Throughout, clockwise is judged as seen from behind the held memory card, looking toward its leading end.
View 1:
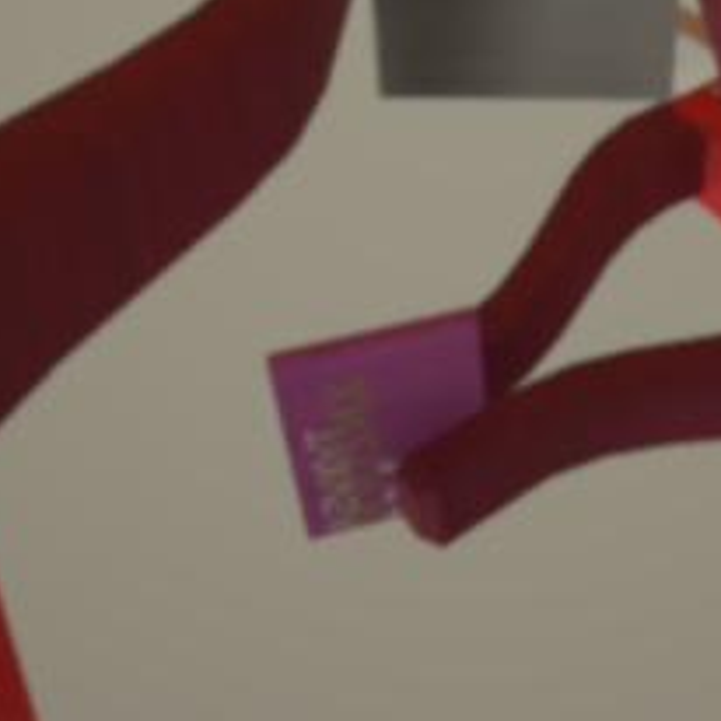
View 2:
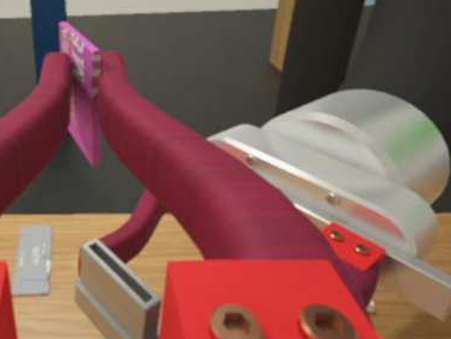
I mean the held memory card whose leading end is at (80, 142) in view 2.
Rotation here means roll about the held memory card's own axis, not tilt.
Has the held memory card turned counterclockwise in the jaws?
Yes

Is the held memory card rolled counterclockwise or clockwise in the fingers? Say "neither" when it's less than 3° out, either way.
Counterclockwise
